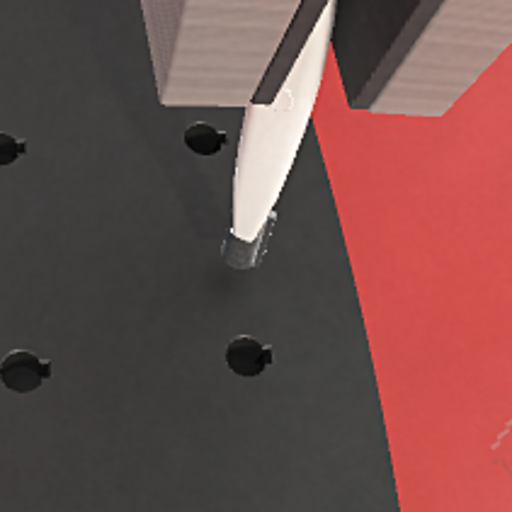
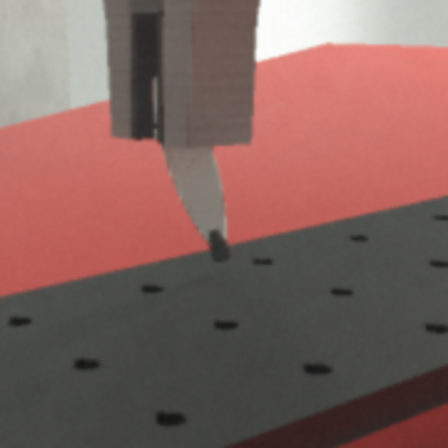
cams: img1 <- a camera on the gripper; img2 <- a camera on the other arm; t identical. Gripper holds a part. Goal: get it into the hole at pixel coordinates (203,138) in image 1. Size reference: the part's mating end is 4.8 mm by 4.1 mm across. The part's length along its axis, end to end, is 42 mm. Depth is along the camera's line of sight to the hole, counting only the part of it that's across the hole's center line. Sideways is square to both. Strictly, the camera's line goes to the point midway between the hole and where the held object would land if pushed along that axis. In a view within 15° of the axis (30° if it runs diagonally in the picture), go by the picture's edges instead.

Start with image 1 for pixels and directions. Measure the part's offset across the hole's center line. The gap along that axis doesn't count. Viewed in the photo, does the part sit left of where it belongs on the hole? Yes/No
No
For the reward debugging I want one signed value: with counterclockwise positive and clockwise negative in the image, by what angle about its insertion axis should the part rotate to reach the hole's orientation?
30°
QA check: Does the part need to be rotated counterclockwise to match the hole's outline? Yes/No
Yes
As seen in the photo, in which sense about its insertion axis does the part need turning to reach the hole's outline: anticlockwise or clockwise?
anticlockwise
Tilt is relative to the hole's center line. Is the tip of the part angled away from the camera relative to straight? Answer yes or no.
no
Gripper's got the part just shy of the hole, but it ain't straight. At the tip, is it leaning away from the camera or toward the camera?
Toward
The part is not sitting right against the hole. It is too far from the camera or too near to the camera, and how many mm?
Too near to the camera, by 16.0 mm.
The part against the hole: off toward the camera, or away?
toward the camera
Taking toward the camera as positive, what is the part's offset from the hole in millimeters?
16.0 mm
